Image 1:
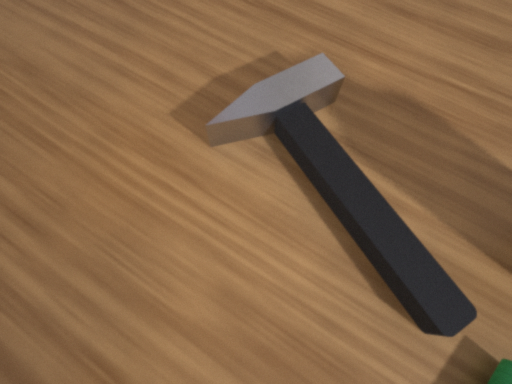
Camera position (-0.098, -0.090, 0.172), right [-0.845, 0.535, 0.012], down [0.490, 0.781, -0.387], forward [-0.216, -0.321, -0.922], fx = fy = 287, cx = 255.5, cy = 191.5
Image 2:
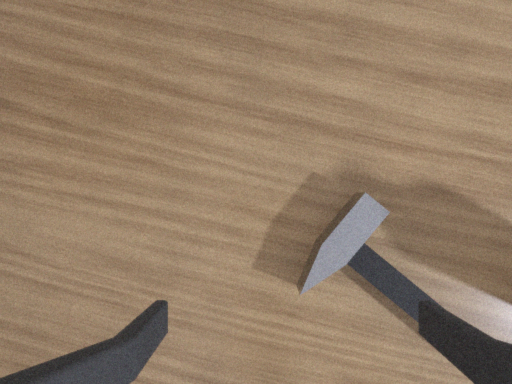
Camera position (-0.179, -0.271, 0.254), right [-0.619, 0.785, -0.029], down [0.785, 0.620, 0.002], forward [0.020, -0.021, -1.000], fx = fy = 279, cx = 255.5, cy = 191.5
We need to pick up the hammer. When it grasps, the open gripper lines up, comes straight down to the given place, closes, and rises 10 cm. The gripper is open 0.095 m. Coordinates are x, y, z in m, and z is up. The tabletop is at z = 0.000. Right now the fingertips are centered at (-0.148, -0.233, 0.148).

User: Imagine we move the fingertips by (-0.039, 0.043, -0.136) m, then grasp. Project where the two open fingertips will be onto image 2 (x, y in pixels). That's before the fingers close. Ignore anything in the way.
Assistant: (288, 242) and (399, 242)

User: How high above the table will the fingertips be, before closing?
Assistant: 0.012 m

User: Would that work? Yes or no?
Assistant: Yes

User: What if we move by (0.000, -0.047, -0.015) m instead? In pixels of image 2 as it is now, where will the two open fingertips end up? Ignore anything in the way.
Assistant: (97, 235) and (313, 234)

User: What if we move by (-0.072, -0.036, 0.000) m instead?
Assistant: (210, 112) and (463, 107)

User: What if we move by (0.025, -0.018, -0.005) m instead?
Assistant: (99, 330) and (334, 331)

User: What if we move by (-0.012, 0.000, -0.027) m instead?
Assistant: (202, 272) and (402, 272)

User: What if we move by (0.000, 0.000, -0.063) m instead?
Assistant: (203, 270) and (360, 270)
